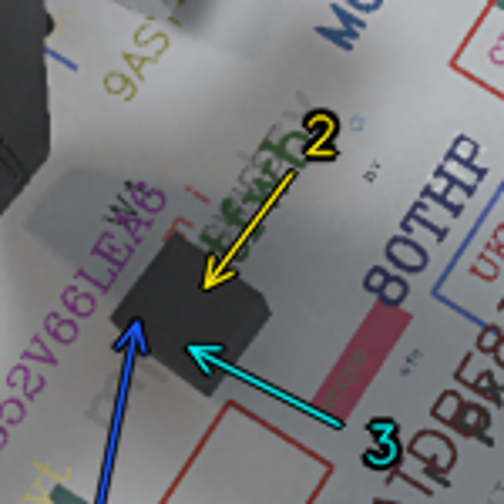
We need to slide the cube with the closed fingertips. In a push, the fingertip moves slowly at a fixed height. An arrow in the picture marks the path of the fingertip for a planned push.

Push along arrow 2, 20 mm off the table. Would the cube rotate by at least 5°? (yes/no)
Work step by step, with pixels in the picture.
The push goes from [291, 173] to [206, 286].
In the picture, it goes mostly down.
The center of mass is at [192, 316]. Projected to the push's height, it's at [188, 310].
The push's line passes through the center of mass.
Pushing down, through the center of mass, slides it with almost no turn.
Answer: no
